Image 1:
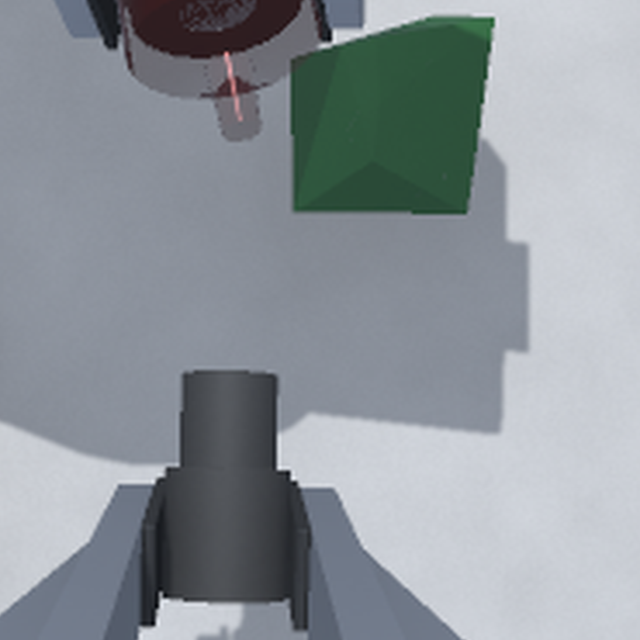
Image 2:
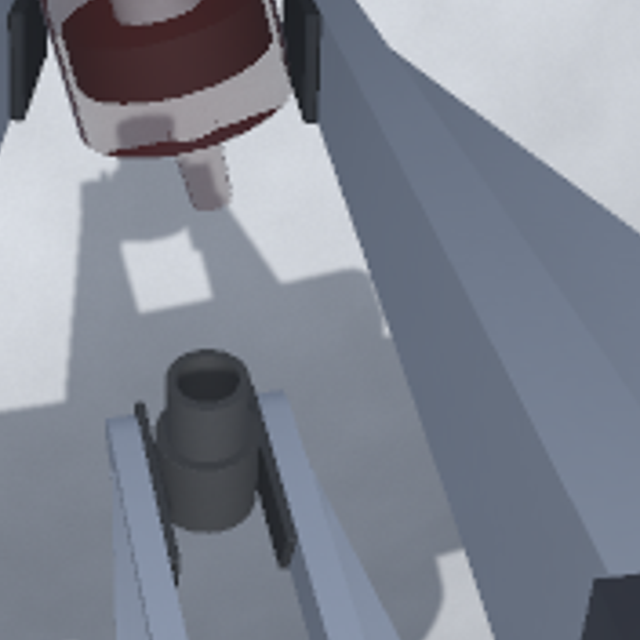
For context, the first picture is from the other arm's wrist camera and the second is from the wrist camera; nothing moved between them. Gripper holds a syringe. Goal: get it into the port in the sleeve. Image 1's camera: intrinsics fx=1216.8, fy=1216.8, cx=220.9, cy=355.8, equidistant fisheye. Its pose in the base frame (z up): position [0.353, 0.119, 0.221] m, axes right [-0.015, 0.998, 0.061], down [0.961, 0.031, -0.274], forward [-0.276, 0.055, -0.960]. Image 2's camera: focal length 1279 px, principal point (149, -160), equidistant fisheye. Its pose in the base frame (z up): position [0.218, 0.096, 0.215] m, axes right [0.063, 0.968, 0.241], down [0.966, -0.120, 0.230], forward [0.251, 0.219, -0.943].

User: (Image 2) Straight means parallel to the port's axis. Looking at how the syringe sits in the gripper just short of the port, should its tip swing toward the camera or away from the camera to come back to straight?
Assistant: Its tip should swing 11° away from the camera.

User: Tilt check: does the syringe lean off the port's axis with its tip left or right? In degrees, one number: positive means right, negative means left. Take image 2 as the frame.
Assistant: 13

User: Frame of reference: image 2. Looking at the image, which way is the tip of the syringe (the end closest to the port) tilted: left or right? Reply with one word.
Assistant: right

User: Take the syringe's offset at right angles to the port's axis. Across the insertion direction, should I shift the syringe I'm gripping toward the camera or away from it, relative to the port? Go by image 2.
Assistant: I should shift it toward the camera.

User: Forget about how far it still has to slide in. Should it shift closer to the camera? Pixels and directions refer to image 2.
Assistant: Yes
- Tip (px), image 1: (242, 131)
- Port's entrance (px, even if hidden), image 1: (229, 375)
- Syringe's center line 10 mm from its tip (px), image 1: (227, 59)
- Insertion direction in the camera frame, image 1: [-0.02, 0.99, -0.12]
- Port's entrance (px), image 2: (207, 379)
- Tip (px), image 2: (212, 200)
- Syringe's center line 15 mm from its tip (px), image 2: (179, 80)
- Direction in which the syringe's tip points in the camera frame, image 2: [0.25, 0.95, 0.21]
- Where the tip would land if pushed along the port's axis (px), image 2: (211, 370)
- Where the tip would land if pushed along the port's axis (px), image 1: (236, 376)
